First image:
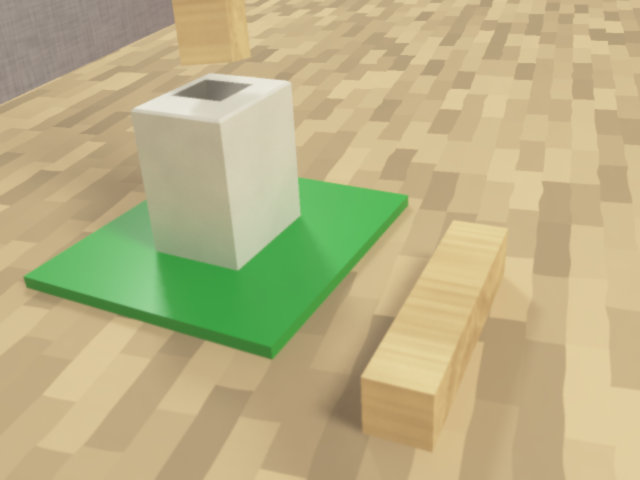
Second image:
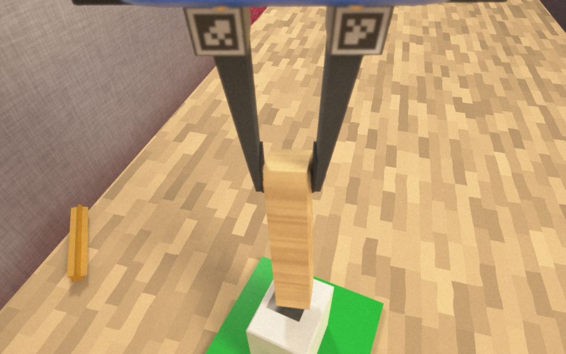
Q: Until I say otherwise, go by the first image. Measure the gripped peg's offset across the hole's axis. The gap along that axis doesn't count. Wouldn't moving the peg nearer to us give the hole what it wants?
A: No

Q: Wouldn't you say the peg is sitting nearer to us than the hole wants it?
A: Yes

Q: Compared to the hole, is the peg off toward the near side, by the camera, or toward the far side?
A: Toward the near side, 3.7 mm.

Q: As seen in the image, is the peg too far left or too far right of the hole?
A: Too far right

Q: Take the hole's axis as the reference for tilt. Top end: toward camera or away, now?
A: away

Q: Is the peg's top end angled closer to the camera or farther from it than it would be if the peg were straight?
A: It's angled farther from the camera.
